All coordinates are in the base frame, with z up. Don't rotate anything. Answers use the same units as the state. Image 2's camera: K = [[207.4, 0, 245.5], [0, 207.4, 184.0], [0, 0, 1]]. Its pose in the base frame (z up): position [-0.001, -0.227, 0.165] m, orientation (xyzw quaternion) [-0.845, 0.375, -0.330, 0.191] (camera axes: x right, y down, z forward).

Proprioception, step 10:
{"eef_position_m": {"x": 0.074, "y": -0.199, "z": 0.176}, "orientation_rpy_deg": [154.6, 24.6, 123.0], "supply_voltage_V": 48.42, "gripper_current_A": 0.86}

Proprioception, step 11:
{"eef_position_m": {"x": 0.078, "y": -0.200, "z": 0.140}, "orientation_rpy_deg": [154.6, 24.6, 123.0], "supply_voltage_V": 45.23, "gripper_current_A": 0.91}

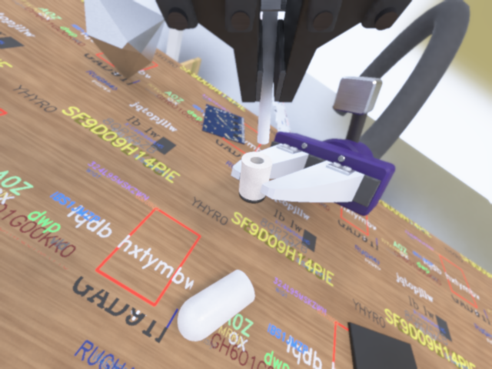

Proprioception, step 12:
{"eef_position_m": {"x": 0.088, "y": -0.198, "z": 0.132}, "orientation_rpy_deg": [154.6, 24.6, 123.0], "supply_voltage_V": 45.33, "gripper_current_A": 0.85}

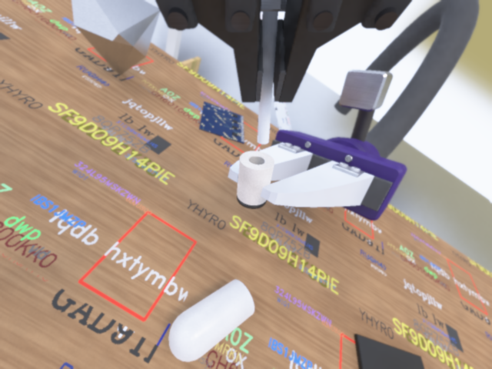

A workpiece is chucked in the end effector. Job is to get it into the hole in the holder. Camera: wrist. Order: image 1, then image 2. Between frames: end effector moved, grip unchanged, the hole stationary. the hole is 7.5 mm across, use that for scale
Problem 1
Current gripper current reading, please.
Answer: 0.85 A

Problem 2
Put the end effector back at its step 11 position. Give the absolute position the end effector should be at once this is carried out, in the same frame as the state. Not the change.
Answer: {"x": 0.078, "y": -0.200, "z": 0.140}
